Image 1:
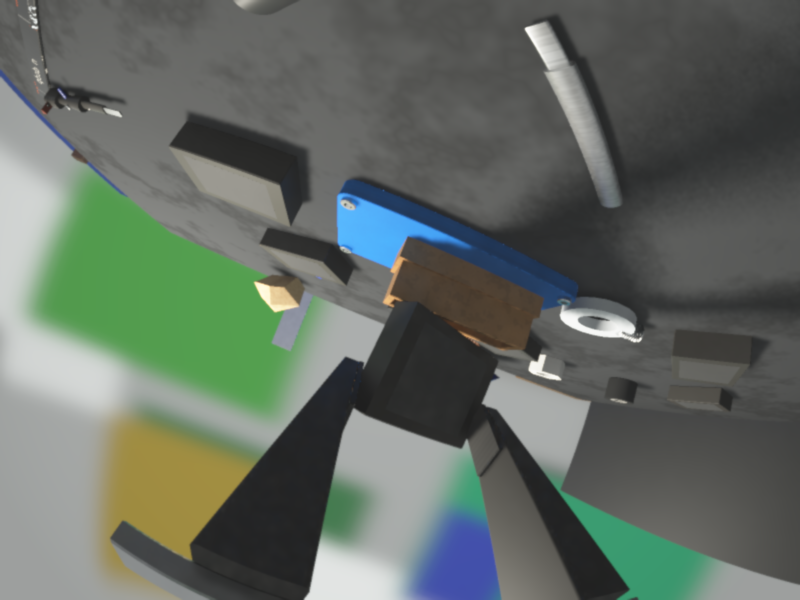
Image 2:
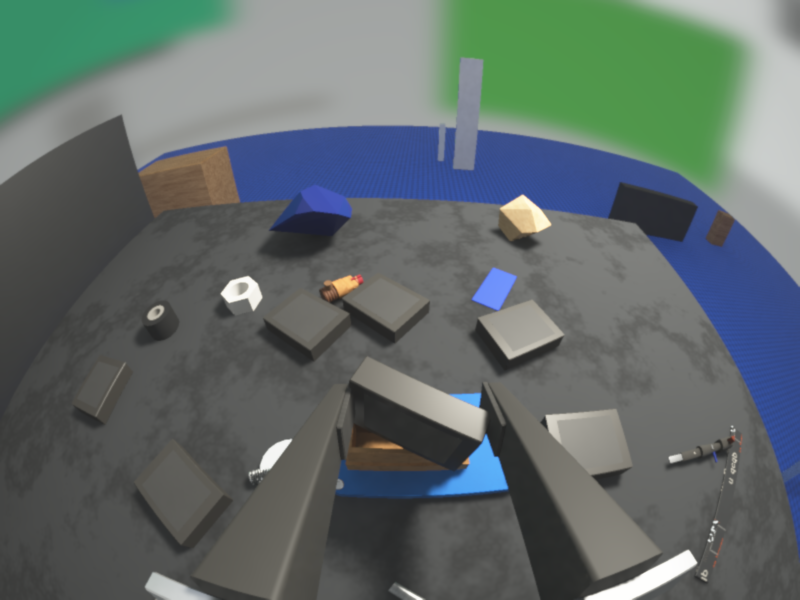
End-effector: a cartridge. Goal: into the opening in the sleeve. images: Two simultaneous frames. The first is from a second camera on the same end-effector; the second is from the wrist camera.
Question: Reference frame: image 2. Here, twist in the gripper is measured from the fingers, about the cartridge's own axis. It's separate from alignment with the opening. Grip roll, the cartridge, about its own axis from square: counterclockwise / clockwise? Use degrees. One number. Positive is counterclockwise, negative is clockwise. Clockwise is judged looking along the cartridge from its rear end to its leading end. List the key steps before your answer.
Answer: Across its leading end, its midline runs from (360, 412) to (458, 459)
Square in the fingers, that would run from (352, 434) to (461, 437)
So it's rolled about 27° clockwise
=> -27
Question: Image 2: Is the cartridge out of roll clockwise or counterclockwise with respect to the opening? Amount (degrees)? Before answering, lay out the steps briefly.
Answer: Across its leading end, its midline runs from (360, 412) to (458, 459)
Matched to the opening, that would run from (352, 434) to (461, 437)
So it's rolled about 27° clockwise
=> 27 deg clockwise
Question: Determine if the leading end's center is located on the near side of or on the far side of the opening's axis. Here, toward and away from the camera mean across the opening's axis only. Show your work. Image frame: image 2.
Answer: Image 2: leading end at (408, 437), opening at (408, 434)
Image 1: leading end at (452, 333), opening at (453, 326)
Let g be the gap along the axis, d the offset away from image 2's camera, and s the offset to the right in image 2
s ≈ 0.2 mm
In image 2 it looks -1.1 mm out along the axis: 0.39 g + 0.92 d = -1.1
In image 1 it looks 3.0 mm out along the axis: 0.98 g + 0.18 d - 0.07 s = 3.0
Solving: g = 3.6 mm, d = -2.7 mm
=> near side
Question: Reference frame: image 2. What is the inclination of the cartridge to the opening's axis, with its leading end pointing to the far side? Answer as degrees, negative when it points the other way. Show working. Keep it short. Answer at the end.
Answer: Leading end at (408, 437)
30 mm back along its center line: (416, 414)
If it were straight, that would be at (409, 411)
The difference has a component of 2.8 px to the near side
At about 1.99 px/mm, that's 2.8 / 1.99 = 1.4 mm
Its rear end leans asin(1.4 / 30) = 3° that way, so its leading end points to the far side
=> 3
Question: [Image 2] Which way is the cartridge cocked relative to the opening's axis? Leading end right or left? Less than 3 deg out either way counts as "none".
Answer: left
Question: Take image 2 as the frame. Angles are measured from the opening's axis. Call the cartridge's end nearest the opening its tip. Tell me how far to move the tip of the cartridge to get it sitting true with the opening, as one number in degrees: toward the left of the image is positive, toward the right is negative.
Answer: -5°
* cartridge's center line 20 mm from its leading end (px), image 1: (434, 374)
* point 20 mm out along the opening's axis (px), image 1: (438, 368)
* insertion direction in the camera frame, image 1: [0.35, -0.91, 0.21]
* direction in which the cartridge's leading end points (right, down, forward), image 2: [-0.09, 0.69, 0.71]
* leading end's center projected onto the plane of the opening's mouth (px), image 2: (408, 439)
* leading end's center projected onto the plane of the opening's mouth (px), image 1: (455, 326)
